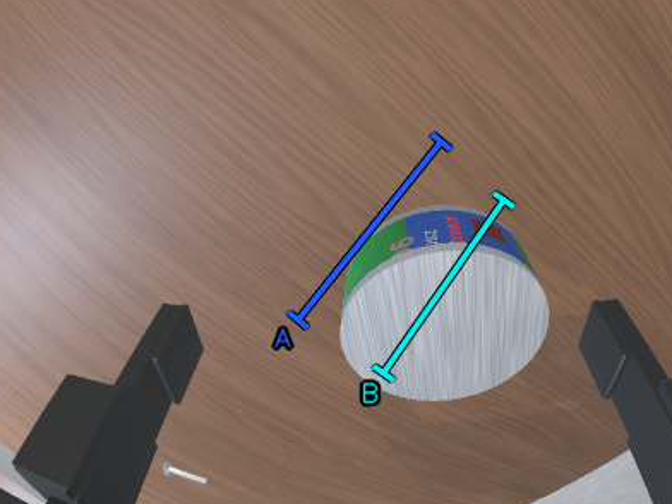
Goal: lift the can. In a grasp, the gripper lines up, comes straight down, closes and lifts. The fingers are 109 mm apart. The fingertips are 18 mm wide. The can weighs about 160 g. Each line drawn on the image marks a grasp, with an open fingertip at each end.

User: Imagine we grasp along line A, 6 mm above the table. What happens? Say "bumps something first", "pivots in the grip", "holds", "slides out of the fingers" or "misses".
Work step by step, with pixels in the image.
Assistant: Open fingertips: [298, 319] and [441, 141]
Way in: clear.
The fingers overlap it by 29 mm from their tips.
They meet a corner or a slope.
That's too steep for friction to hold.
Answer: slides out of the fingers
